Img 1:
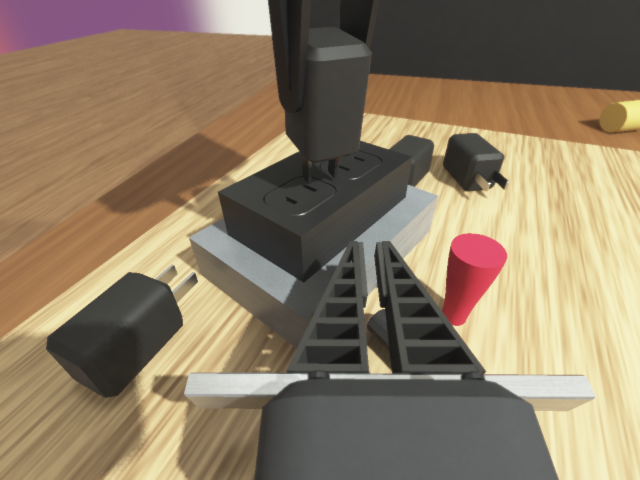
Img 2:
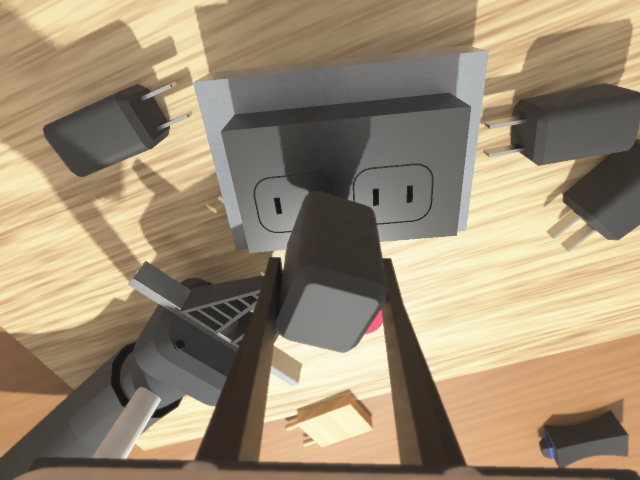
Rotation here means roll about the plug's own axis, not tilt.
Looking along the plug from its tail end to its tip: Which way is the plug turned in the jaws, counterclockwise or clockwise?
clockwise
